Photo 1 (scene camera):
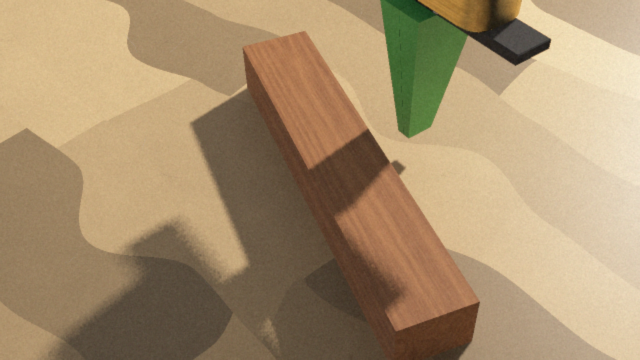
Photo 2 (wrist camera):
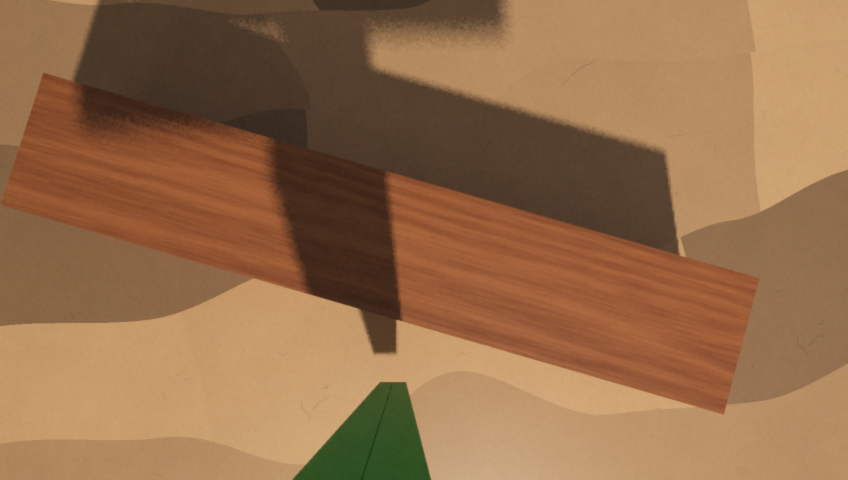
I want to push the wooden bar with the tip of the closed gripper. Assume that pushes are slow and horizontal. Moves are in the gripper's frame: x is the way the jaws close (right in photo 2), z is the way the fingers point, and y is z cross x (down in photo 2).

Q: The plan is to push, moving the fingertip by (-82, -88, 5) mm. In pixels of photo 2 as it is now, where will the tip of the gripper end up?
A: (147, 141)

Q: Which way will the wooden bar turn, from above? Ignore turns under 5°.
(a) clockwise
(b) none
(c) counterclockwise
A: a
